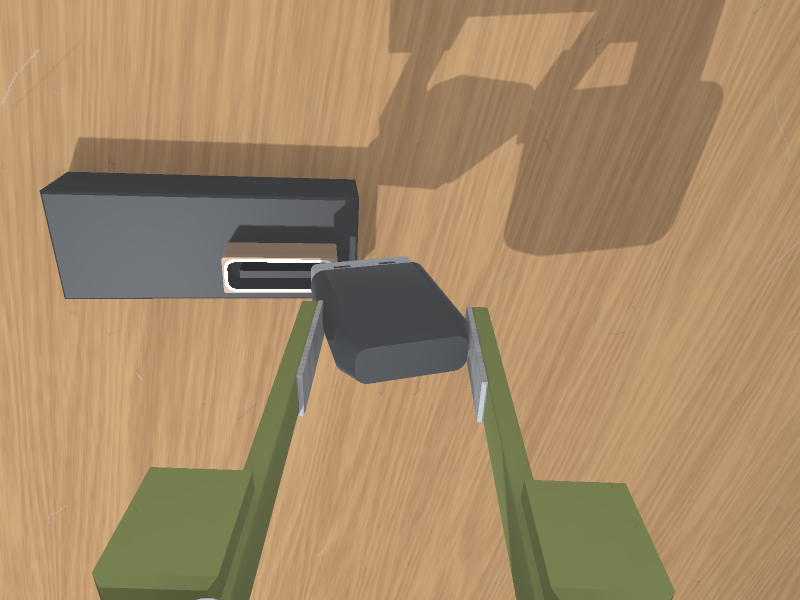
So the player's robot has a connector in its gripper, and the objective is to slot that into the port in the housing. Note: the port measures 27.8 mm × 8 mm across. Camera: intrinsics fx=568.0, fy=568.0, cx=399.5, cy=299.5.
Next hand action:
Swing the connector's rear end 10 degrees left, pivoting on its leading end. Move the connector 2.14 cm left and 0.30 cm away from the camera. Then push it straight in.

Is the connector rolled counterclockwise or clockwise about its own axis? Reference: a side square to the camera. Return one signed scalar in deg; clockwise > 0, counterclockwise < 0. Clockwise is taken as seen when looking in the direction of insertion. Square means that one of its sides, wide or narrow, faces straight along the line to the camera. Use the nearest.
28

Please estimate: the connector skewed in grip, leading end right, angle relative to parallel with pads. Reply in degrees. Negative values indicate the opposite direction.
-18

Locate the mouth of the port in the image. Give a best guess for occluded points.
[280, 275]

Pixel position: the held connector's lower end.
[361, 272]

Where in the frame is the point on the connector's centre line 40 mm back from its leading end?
[407, 350]

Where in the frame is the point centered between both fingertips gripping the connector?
[394, 320]

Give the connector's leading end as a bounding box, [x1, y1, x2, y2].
[310, 256, 409, 287]

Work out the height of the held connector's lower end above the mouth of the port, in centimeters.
0.43 cm

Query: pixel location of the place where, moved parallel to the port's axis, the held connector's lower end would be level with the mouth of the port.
[360, 265]
